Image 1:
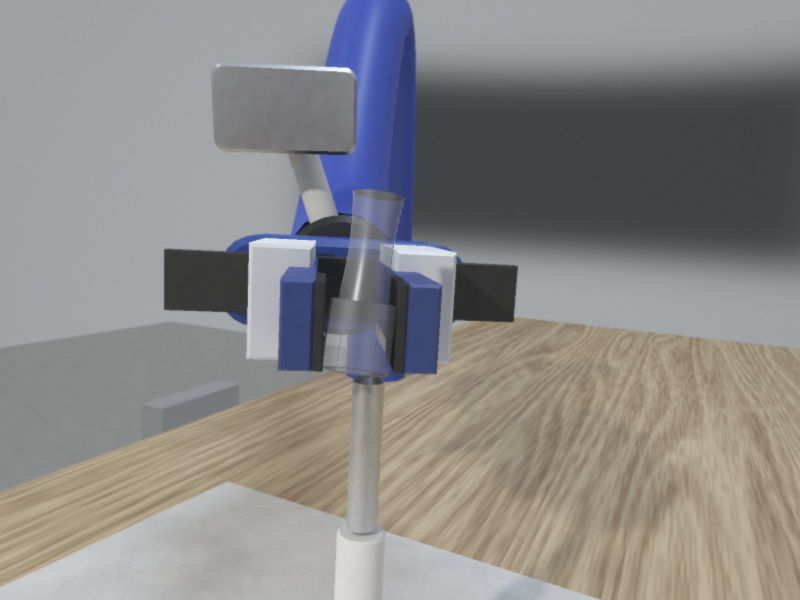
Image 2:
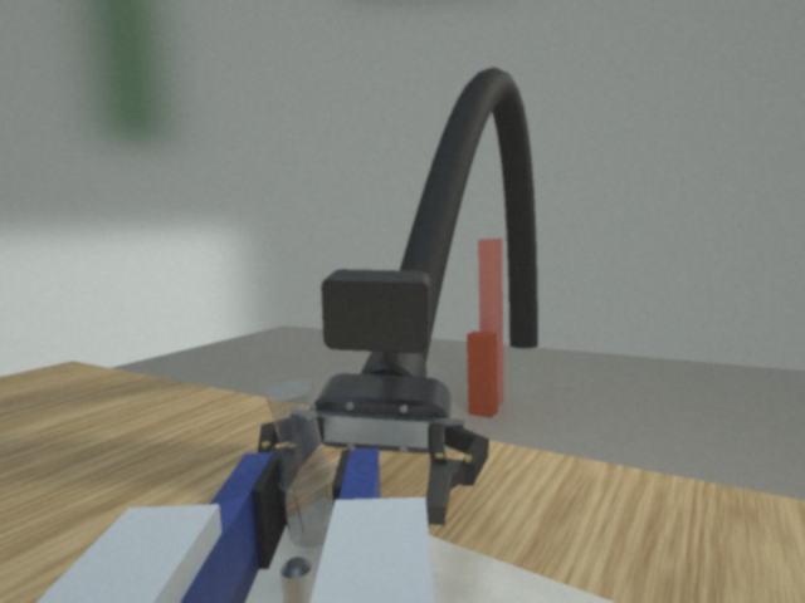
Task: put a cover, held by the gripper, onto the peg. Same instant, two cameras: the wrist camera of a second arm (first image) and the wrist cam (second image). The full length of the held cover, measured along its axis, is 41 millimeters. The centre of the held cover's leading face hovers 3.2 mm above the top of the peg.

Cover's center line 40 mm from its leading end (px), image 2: (289, 392)
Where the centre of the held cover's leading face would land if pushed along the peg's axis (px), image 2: (319, 538)

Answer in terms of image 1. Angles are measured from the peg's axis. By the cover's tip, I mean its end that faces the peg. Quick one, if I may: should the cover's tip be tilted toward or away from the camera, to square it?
Away
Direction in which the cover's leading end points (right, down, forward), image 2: [0.14, 0.96, 0.25]
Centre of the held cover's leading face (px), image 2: (318, 527)
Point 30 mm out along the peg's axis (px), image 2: (287, 449)
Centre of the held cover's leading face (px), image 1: (354, 371)
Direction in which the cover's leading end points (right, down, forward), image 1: [-0.14, 0.99, 0.00]
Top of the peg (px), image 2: (295, 562)
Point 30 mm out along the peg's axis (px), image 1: (374, 252)
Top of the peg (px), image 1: (369, 375)
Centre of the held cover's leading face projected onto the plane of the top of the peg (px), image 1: (353, 385)
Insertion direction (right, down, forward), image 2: [0.04, 0.99, 0.14]

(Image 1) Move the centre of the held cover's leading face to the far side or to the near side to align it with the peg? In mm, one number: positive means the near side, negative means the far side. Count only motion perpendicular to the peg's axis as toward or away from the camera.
-10

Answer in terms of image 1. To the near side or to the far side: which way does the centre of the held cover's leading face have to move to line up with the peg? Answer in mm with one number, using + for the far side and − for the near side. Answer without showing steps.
10

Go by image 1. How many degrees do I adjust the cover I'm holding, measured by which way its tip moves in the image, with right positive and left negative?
5.3°

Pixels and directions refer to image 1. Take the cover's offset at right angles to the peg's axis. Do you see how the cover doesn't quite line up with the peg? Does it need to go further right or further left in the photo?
It needs to go further right.

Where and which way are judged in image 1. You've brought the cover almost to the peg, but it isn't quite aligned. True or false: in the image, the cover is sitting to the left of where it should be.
True

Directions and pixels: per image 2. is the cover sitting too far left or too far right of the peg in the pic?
too far right
